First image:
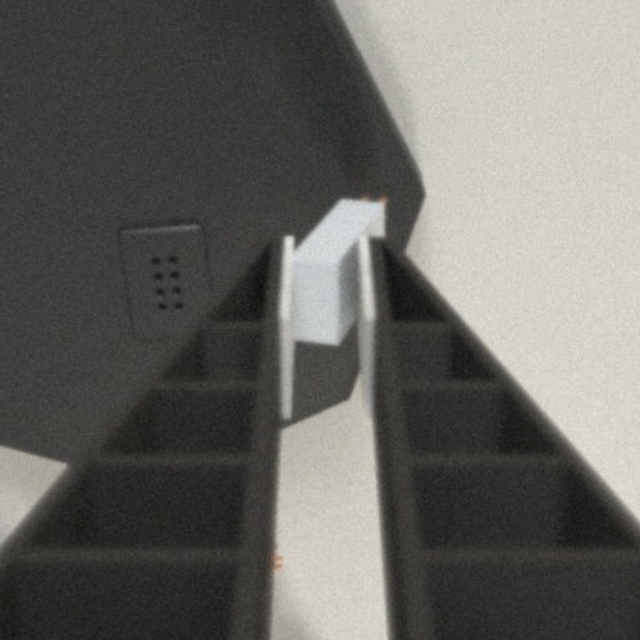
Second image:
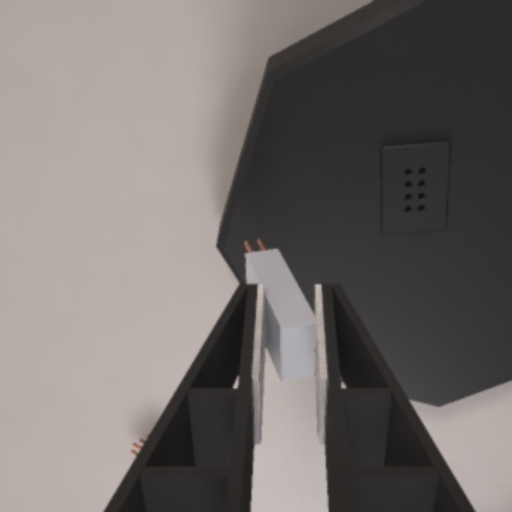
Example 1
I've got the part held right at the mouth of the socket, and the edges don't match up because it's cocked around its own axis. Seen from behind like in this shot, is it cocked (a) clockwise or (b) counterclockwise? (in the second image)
a
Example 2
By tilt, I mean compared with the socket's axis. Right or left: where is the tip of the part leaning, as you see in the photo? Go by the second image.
left
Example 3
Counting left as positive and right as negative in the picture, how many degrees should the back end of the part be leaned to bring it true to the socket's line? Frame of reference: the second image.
16°
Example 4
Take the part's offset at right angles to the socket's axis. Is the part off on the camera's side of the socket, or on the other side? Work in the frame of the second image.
the other side
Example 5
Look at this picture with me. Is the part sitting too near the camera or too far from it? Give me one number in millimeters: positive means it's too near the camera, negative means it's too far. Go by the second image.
-7.4 mm
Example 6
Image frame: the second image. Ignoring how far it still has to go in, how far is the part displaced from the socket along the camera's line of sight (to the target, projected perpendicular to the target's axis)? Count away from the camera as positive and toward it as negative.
+7.4 mm
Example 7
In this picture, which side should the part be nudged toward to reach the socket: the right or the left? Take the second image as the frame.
It should be nudged toward the right.
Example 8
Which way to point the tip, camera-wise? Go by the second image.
Away from the camera.
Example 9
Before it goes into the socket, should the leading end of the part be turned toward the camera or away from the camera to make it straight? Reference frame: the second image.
away
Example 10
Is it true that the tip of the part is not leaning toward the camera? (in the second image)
No
